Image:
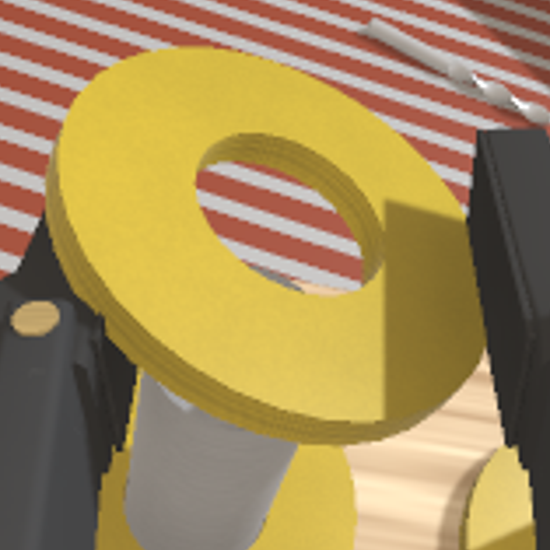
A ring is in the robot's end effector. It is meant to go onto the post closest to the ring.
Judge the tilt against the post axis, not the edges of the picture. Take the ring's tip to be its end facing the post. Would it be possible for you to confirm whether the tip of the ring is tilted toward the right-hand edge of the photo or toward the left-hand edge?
It is tilted toward the left-hand edge.
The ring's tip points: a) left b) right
a
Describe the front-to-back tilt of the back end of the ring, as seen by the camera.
Leaning away from the camera
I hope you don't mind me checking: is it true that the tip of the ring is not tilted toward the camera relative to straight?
No
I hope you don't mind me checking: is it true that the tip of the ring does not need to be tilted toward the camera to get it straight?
Yes
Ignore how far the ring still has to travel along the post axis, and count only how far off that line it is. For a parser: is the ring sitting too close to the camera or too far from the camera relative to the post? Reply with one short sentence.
It is too far from the camera.
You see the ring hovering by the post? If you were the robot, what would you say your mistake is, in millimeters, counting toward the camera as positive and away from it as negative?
-8 mm
